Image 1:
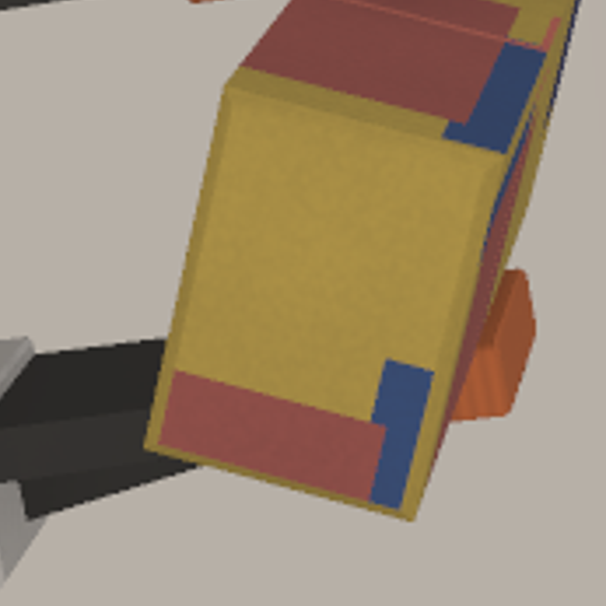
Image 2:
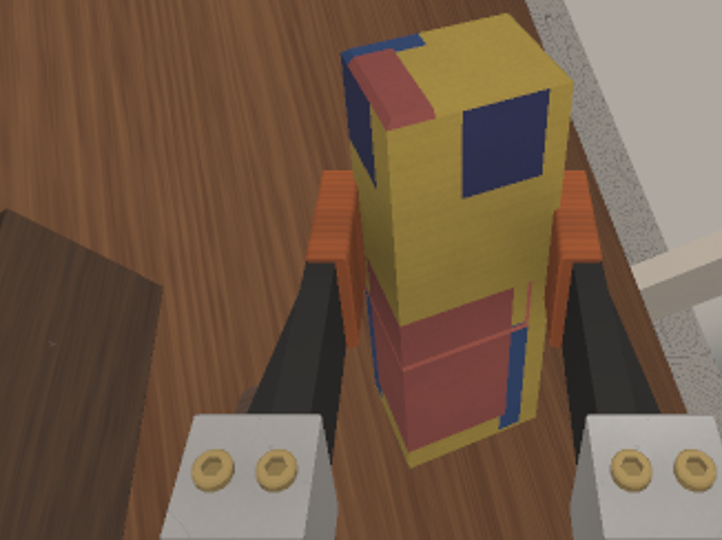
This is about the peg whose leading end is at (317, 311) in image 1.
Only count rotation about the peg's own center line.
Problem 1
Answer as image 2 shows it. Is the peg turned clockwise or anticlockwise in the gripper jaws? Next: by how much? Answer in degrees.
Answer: anticlockwise, 23.5 degrees
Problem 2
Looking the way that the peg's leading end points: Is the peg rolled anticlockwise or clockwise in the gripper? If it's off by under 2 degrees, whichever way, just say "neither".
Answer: anticlockwise
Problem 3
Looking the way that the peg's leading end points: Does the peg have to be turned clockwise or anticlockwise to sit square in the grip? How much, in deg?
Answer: clockwise, 23.5 degrees
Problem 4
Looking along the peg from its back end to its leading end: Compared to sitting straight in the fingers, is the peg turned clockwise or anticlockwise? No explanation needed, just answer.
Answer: anticlockwise
